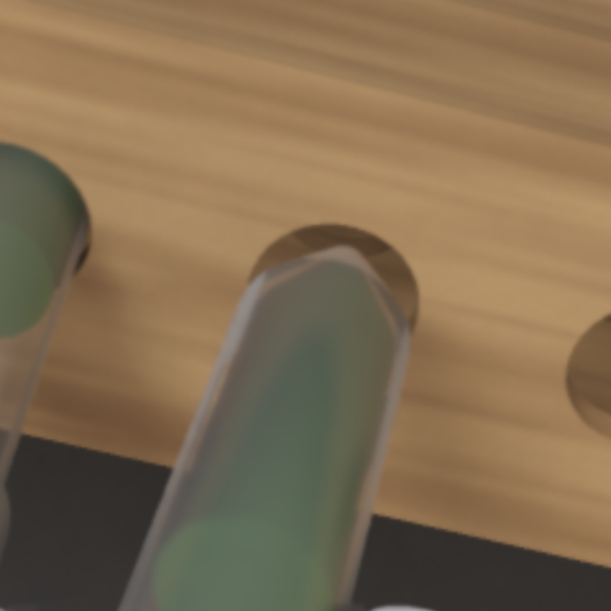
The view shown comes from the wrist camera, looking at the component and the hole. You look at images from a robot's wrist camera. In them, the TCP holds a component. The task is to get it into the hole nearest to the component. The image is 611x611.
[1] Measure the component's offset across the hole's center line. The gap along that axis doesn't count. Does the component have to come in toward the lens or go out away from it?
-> out
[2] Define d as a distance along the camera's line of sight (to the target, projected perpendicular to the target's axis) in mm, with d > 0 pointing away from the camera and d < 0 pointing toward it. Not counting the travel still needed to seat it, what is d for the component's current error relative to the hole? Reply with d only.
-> -6
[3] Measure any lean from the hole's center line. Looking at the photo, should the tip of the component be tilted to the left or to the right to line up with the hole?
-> To the left.
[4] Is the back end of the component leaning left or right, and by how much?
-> Left, 5°
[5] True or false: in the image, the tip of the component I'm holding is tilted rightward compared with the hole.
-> True
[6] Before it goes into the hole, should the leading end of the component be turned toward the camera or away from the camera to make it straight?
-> toward
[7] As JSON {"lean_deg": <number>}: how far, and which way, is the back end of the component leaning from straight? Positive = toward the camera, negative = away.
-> {"lean_deg": 3}
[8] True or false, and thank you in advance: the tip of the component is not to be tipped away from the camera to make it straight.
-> True
